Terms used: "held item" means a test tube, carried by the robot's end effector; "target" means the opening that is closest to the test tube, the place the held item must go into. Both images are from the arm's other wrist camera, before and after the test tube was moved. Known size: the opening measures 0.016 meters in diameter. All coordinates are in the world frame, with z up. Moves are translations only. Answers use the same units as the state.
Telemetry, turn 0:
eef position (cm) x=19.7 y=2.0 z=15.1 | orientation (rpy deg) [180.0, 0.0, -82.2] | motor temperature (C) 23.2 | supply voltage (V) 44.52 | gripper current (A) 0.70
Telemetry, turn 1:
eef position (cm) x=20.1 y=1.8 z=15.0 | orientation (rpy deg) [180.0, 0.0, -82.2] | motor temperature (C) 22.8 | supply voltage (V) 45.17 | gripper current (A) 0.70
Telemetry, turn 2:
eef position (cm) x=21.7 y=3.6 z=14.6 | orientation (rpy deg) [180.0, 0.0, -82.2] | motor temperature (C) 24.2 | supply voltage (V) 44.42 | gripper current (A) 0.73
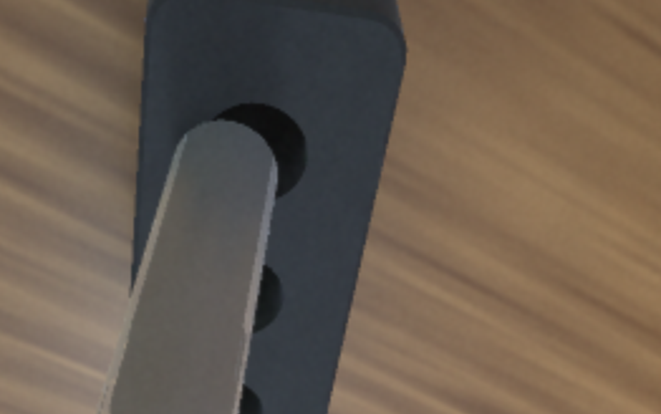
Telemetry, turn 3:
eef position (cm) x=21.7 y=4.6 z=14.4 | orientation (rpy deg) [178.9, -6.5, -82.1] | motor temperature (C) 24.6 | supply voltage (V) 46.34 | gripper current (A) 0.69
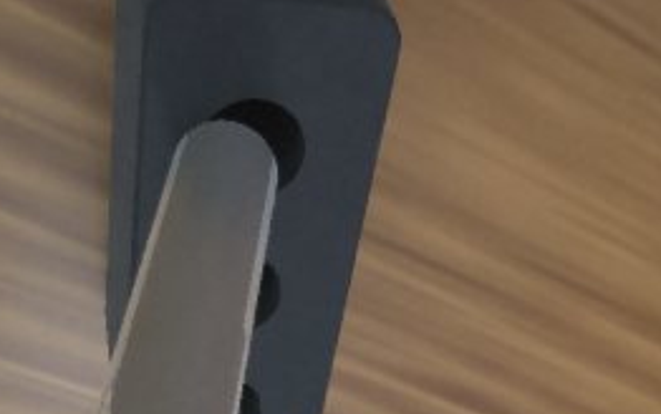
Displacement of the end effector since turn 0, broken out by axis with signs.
x=2.0 y=2.6 z=-0.7

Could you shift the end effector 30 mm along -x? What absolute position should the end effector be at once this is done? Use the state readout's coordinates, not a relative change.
x=18.7 y=4.6 z=14.4
